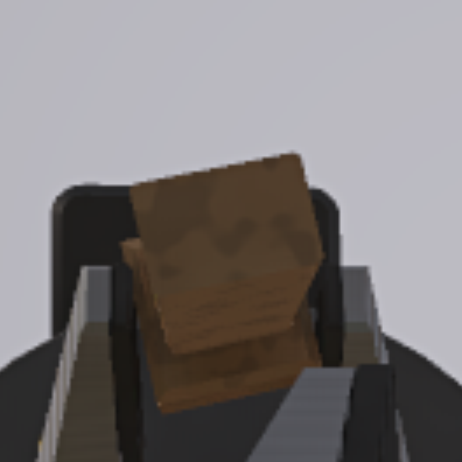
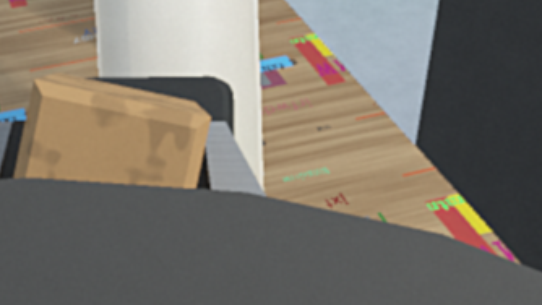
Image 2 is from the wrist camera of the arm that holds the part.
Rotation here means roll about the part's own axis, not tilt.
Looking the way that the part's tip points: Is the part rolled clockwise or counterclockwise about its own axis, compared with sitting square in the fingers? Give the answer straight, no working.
clockwise
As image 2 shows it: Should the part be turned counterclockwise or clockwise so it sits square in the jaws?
counterclockwise
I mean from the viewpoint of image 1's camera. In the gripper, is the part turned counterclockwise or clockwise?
counterclockwise
